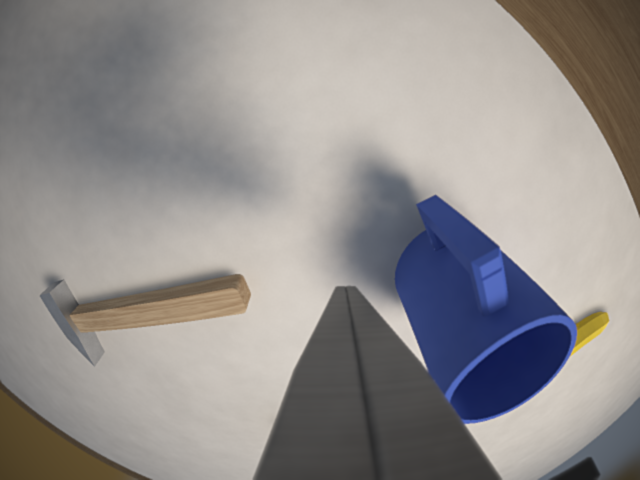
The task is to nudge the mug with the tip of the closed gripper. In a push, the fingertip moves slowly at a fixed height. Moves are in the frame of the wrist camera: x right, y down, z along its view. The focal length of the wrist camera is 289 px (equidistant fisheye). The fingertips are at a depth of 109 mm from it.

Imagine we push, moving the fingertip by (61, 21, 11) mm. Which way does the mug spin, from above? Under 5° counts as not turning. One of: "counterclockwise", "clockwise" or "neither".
neither
